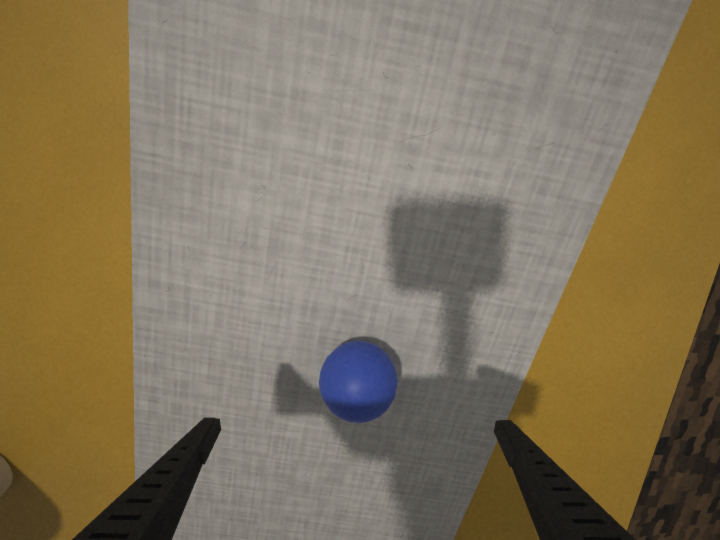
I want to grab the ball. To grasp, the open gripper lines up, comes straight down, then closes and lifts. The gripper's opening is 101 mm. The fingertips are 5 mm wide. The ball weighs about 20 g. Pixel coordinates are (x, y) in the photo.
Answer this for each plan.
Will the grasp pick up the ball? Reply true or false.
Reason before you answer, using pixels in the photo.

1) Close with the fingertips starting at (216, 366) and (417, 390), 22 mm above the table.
Way in: clear.
The fingers overlap it by 18 mm from their tips.
Width at the pads: 38 mm
Once gripped, the pads press on it about 10° from head-on.
Weight: about 20 g
Center of mass: (358, 380), 0 mm horizontally from the middle of where it's gripped
The pads can hold that.
Answer: true
